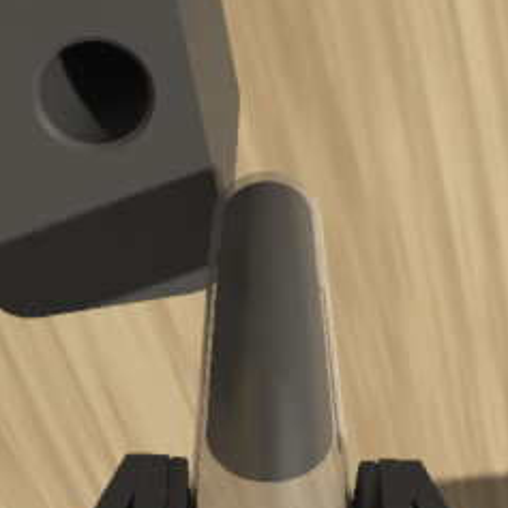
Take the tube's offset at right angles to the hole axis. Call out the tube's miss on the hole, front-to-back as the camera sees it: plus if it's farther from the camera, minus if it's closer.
+12.5 mm

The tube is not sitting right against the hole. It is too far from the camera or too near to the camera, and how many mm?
Too far from the camera, by 12.5 mm.

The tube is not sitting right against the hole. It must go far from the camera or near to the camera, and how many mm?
Near to the camera, by 12.5 mm.

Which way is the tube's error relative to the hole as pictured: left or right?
Right
